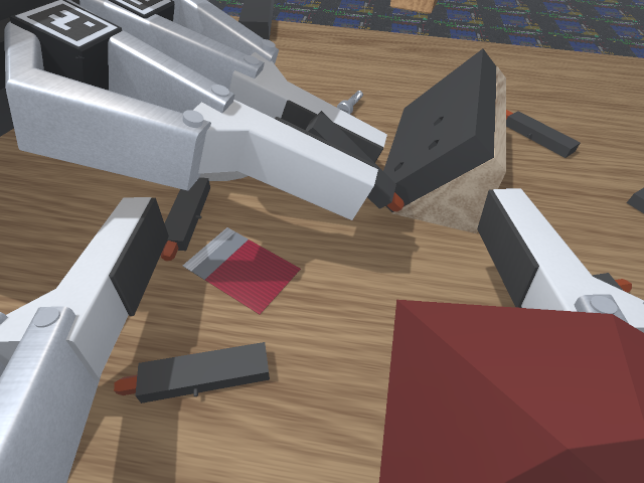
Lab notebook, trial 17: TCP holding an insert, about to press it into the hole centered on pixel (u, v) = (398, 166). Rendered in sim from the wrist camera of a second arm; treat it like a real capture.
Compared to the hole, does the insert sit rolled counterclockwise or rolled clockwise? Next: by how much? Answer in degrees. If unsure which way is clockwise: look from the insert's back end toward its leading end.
Hard to tell from this view: probably between 22° clockwise and 10° counterclockwise. I'd look again from closer, or from another side.
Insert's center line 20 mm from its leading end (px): [357, 166]
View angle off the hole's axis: 70°
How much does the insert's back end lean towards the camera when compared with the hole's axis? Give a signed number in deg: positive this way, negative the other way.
2
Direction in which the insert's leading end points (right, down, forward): [0.72, 0.59, 0.36]
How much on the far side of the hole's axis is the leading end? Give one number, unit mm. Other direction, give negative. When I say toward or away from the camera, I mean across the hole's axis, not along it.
-29
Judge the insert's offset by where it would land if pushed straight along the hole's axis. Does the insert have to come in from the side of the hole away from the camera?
No
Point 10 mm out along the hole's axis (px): [381, 148]
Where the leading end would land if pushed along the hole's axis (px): [400, 208]
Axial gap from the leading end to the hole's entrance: 0 mm
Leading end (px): [400, 207]
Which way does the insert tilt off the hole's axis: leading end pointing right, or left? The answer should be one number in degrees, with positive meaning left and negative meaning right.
-1
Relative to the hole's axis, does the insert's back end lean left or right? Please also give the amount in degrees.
1° left
